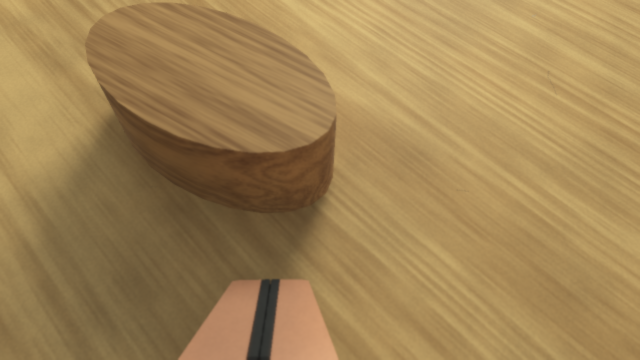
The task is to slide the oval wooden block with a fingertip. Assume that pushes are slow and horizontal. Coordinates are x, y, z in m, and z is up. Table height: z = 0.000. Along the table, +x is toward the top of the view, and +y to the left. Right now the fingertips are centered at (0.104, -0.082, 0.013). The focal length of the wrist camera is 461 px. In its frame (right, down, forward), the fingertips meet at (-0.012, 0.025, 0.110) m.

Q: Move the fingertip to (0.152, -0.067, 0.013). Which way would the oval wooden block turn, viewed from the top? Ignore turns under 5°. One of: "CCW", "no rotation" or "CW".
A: CCW
